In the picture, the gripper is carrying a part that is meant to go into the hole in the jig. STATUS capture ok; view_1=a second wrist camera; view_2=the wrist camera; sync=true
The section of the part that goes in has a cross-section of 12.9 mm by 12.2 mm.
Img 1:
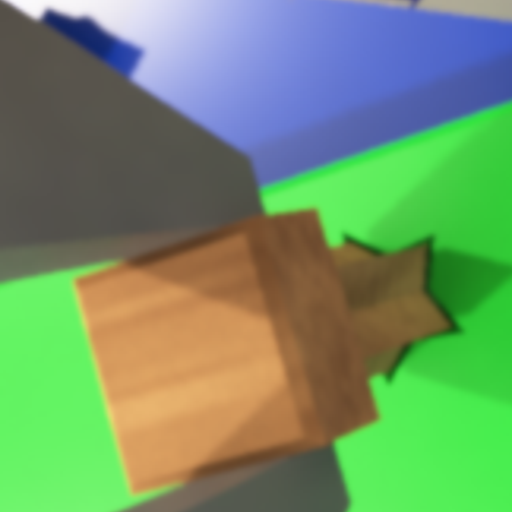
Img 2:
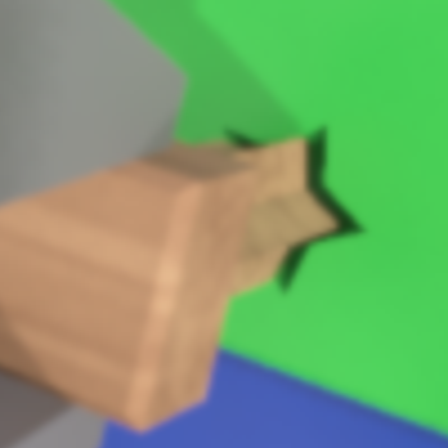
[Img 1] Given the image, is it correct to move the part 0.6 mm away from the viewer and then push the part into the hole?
Yes. It's already straight, so go ahead.
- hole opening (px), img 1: [388, 301]
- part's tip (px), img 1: [387, 301]
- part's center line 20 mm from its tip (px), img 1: [296, 328]
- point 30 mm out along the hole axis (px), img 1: [242, 344]
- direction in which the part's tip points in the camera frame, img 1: [0.45, 0.01, 0.89]
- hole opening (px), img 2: [279, 202]
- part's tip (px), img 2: [266, 202]
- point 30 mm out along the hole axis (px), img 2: [127, 250]
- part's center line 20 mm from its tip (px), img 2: [168, 232]
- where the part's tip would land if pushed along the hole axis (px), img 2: [272, 200]
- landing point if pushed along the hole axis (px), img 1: [393, 299]
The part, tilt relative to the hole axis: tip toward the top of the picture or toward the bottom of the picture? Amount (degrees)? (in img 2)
0 deg
